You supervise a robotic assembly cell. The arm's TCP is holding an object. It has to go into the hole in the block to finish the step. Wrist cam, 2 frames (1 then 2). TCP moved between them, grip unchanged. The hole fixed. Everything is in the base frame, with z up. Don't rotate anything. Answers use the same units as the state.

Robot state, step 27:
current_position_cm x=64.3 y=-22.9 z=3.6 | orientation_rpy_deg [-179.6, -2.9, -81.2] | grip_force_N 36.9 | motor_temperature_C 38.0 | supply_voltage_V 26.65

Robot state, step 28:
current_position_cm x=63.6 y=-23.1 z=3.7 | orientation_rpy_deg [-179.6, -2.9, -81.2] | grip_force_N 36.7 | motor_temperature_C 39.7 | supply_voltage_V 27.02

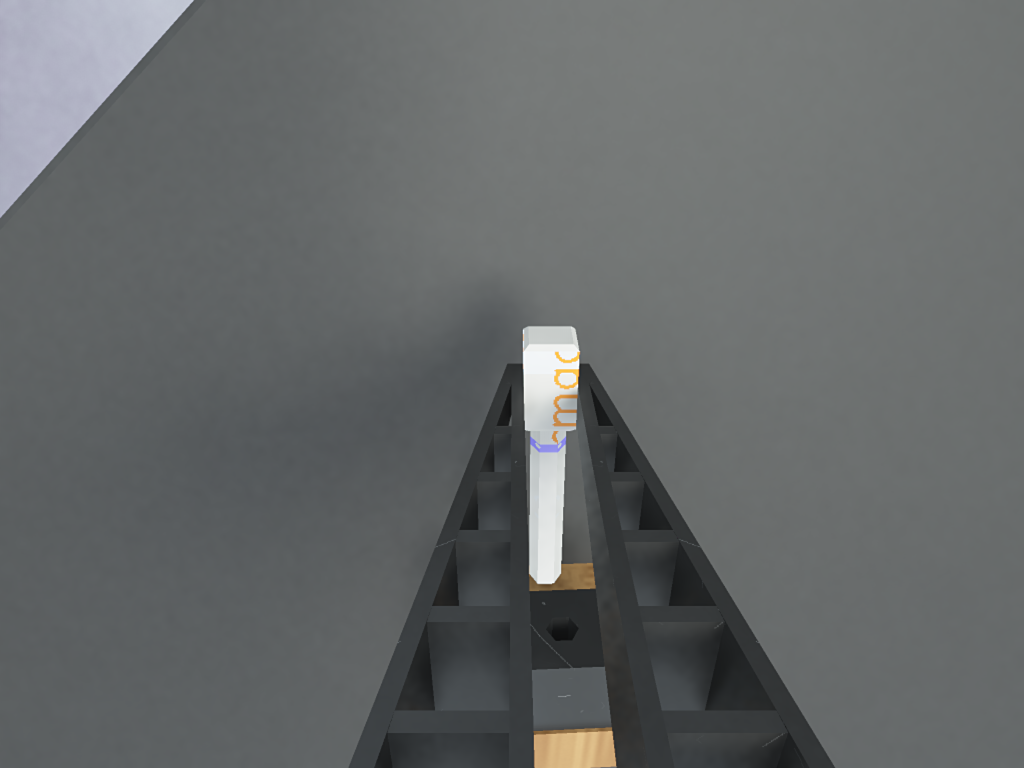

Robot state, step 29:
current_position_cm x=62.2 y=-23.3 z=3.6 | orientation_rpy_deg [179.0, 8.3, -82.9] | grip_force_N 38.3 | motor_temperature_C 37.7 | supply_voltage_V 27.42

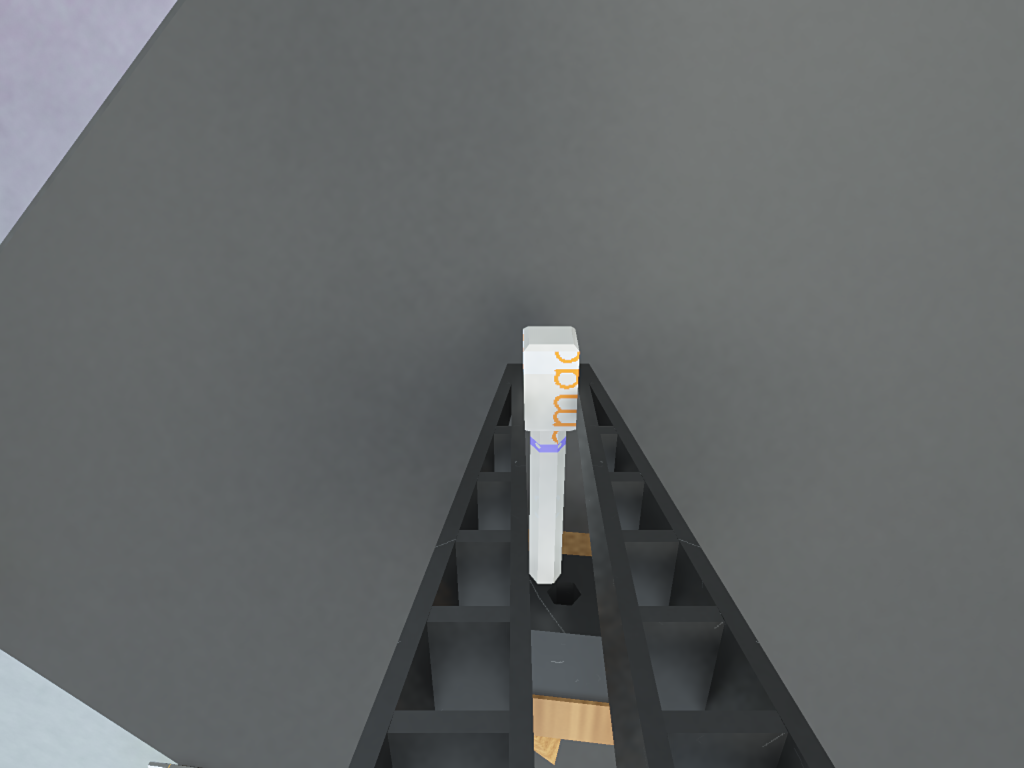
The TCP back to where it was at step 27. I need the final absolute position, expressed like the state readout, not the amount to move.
x=64.3 y=-22.9 z=3.6
